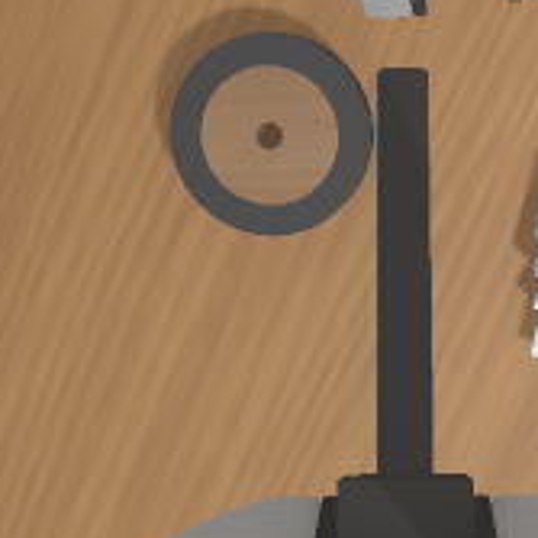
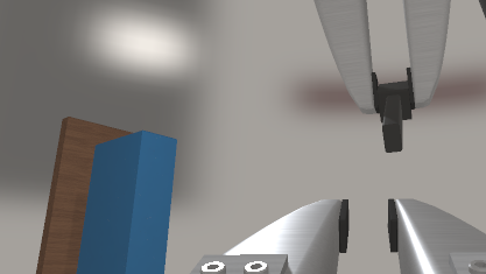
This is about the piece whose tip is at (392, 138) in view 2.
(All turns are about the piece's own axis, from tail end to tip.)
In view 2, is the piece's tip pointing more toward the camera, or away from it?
toward

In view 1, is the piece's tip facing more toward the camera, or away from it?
away

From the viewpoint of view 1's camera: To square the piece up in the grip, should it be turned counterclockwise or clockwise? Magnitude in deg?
0.0°
